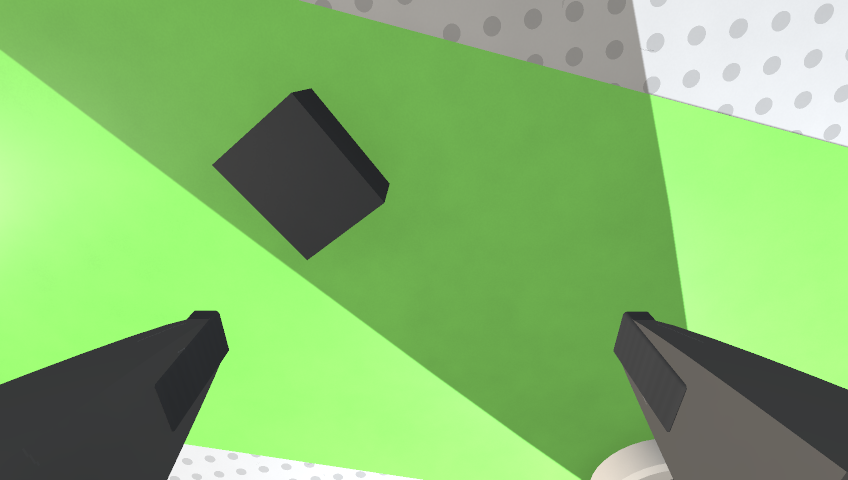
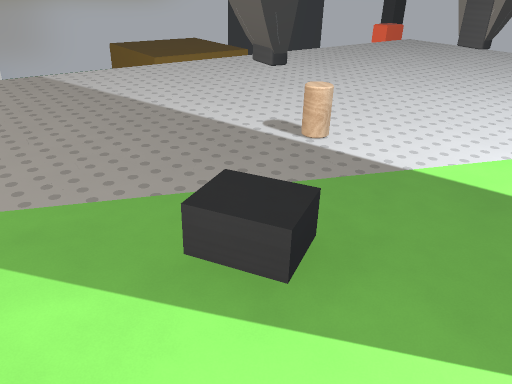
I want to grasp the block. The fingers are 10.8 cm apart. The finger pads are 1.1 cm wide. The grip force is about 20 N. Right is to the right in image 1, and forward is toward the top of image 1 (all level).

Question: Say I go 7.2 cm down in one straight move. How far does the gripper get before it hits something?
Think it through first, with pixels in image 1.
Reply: Path of the gripper's tip: (421, 331) to (422, 228)
Height above the table: 9.4 cm to 2.2 cm
After 6.6 cm, a finger hits the block at (297, 247).
Answer: About 6.6 cm
